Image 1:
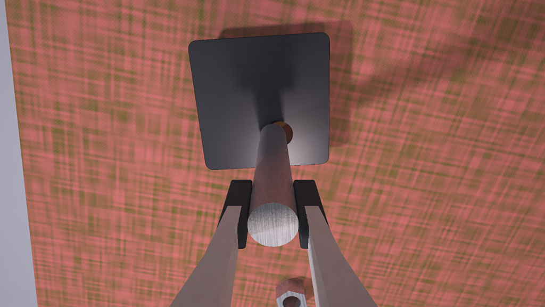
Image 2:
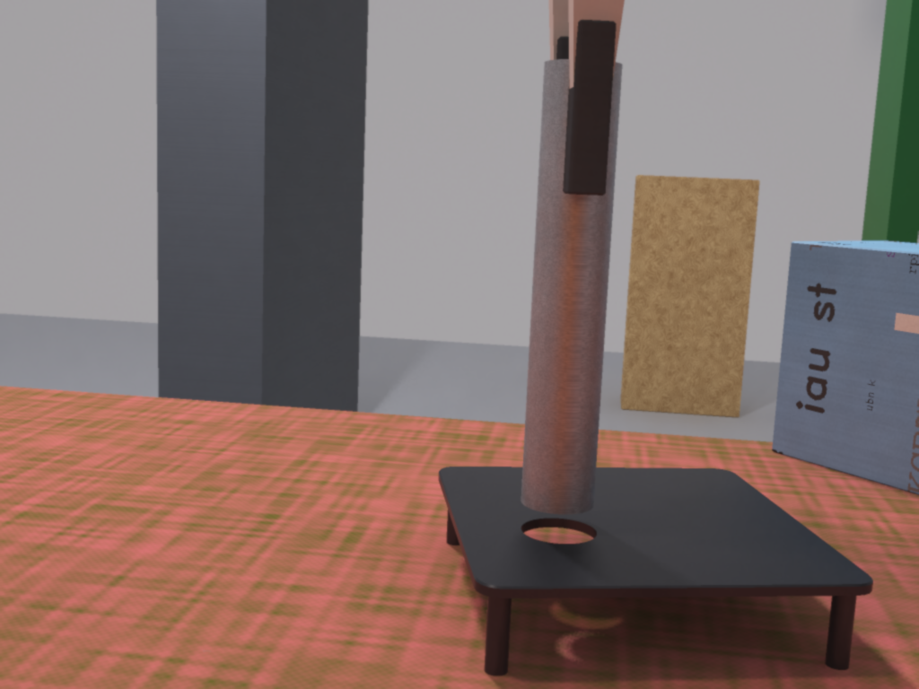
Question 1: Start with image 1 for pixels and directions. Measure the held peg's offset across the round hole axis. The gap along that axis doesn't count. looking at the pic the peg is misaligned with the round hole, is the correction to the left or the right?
to the right

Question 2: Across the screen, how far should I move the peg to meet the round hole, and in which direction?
5 mm to the right

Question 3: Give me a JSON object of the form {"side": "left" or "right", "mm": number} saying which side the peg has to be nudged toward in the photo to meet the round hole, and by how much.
{"side": "right", "mm": 5}
